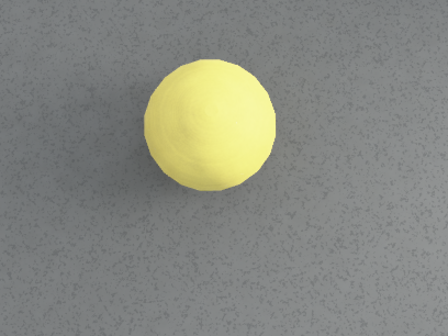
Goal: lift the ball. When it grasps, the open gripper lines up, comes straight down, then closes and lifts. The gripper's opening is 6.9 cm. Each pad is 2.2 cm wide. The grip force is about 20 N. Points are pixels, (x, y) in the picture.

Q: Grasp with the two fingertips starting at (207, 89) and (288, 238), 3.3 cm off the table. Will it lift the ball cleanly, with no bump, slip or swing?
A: No.
